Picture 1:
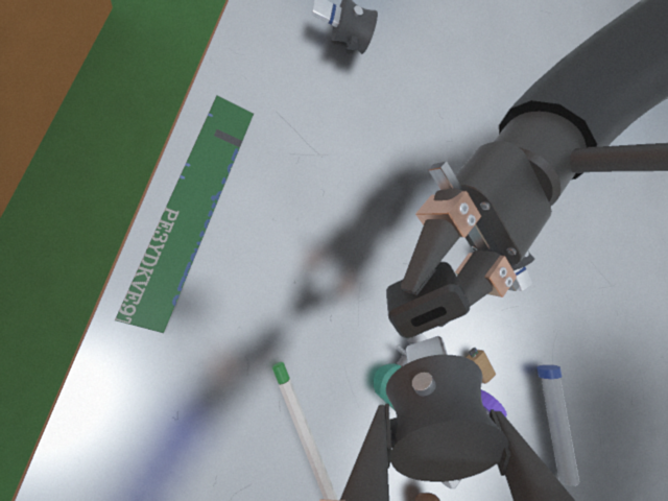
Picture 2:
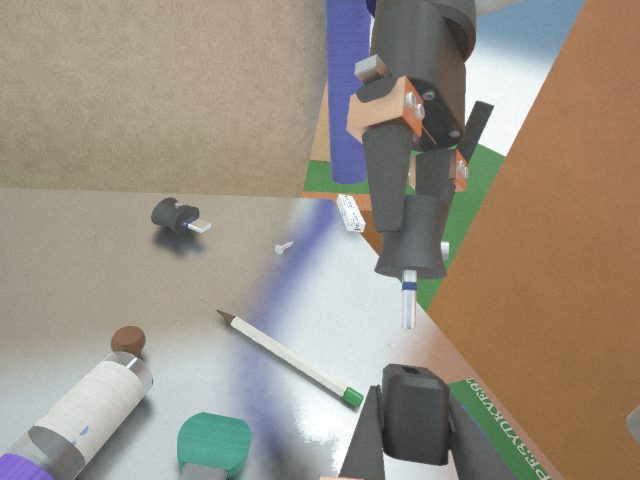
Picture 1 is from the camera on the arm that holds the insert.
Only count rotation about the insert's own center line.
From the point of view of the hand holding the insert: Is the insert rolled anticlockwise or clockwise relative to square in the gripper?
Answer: anticlockwise
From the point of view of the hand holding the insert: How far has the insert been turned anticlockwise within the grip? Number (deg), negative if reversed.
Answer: 28
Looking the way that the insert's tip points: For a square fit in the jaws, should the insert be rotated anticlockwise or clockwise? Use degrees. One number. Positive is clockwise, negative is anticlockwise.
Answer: 28
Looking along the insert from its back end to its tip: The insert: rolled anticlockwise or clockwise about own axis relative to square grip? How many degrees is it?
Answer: anticlockwise, 28°
